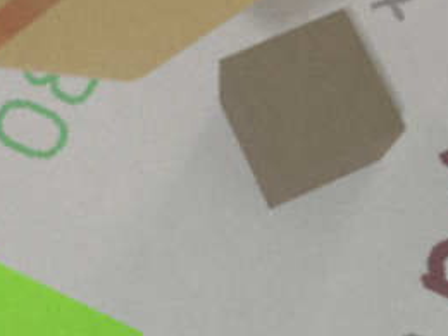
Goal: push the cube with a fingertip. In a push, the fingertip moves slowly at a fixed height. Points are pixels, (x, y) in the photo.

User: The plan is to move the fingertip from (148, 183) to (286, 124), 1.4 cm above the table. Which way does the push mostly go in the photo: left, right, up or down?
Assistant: right

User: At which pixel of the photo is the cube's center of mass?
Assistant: (304, 113)

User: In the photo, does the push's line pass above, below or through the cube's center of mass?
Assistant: Through it

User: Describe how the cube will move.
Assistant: It slides along with almost no turn.
